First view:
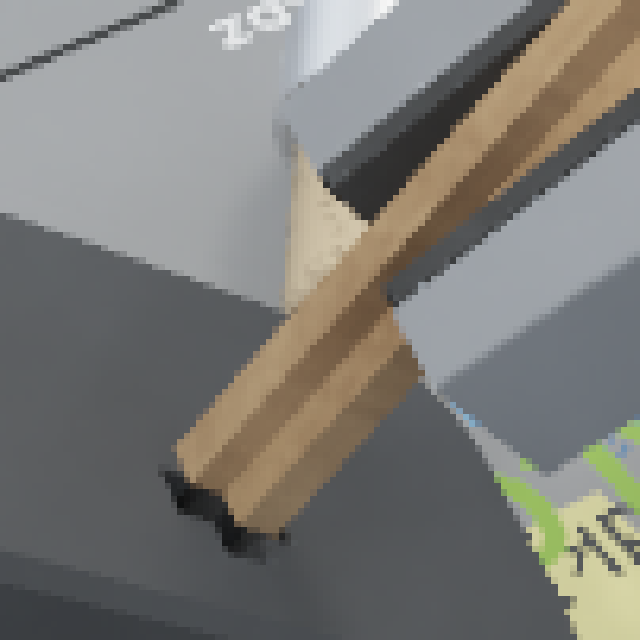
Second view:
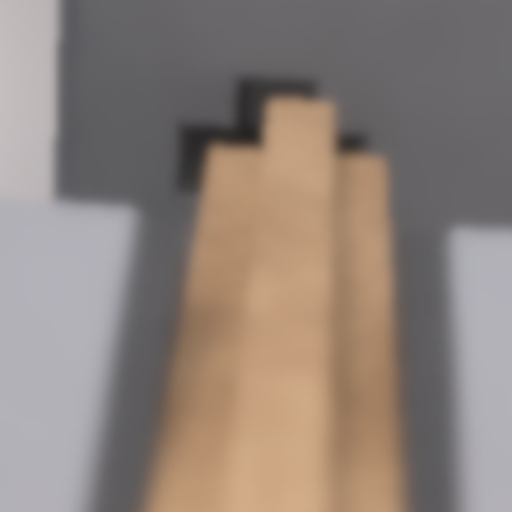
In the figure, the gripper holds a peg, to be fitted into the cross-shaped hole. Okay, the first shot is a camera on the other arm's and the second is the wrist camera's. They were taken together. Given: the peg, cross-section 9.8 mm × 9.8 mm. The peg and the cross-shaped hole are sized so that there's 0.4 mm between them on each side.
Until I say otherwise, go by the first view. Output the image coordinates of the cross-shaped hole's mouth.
(227, 505)
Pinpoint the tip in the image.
(234, 482)
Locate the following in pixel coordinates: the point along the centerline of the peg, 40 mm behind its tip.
(600, 77)
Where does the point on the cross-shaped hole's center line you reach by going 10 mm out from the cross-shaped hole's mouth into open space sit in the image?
(312, 409)
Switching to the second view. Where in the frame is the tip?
(296, 181)
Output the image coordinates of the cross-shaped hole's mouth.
(271, 166)
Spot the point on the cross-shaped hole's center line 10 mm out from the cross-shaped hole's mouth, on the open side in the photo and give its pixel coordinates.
(265, 235)
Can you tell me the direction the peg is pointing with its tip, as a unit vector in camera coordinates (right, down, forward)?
[0.01, -0.23, 0.97]
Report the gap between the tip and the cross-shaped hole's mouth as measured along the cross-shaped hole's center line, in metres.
0.0011 m
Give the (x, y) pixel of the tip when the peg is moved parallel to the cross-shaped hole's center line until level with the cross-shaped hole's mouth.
(296, 174)
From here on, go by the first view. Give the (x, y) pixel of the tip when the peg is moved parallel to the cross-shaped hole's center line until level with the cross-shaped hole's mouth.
(225, 492)
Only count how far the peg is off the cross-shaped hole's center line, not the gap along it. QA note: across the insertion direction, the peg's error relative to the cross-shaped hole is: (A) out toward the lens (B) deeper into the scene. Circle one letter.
B
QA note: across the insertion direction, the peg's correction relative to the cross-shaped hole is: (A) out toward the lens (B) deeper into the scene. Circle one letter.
A
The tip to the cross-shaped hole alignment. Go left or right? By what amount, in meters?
Right, 0.0007 m
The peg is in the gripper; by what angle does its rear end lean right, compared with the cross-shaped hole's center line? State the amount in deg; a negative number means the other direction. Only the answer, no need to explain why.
0
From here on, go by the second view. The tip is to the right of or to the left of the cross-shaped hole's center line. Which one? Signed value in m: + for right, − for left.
0.0015
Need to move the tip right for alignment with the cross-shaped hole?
No
